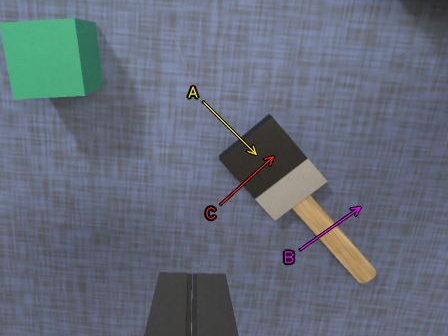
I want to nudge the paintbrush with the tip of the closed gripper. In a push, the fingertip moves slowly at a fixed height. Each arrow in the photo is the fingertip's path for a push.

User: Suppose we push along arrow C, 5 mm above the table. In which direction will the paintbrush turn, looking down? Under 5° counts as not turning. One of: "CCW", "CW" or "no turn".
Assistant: CW
